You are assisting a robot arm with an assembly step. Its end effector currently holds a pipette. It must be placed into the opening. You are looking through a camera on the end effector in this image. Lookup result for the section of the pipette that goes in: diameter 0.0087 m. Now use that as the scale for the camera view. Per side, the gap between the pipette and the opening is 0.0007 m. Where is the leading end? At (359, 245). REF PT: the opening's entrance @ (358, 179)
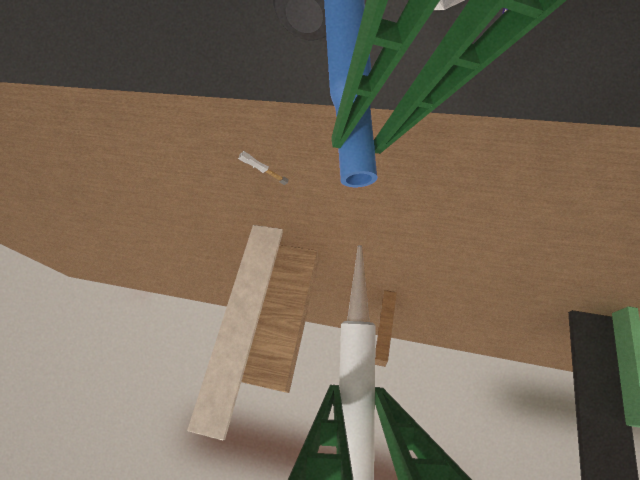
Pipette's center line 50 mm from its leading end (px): (357, 376)
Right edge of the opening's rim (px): (372, 178)
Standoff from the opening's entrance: 22.9 mm
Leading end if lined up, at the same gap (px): (363, 236)
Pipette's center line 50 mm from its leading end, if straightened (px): (370, 377)
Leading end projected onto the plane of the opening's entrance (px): (355, 193)

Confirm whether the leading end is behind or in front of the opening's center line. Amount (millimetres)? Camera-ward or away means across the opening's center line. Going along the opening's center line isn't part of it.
Behind, 13.4 mm

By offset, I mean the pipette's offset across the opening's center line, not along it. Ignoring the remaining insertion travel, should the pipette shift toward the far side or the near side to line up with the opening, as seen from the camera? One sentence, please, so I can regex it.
It should shift toward the near side.

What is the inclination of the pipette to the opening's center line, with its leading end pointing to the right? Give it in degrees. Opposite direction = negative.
+6

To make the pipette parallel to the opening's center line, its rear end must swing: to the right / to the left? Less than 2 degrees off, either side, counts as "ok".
Right
